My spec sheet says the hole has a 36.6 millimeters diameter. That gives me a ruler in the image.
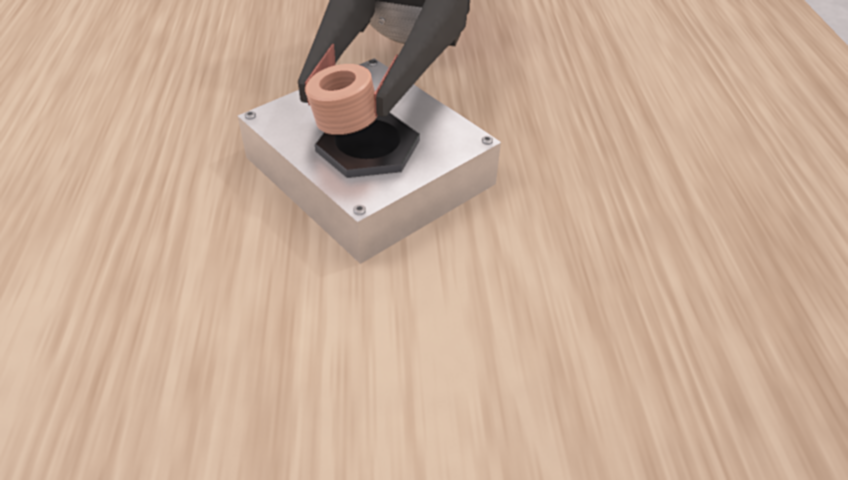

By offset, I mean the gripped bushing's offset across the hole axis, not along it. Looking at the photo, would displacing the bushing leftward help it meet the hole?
No
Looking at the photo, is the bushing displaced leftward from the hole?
Yes
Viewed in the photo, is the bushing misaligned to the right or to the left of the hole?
Left
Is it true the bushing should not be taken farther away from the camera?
Yes
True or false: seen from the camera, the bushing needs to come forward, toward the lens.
True
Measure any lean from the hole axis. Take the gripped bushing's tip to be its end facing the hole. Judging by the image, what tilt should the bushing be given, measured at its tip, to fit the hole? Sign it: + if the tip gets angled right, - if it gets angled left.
-10°
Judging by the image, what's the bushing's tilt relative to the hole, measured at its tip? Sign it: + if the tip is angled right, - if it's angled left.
10°
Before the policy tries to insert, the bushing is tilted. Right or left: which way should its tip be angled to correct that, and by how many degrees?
Left, 10 degrees
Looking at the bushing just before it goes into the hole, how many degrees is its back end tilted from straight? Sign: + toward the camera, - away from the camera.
-3°
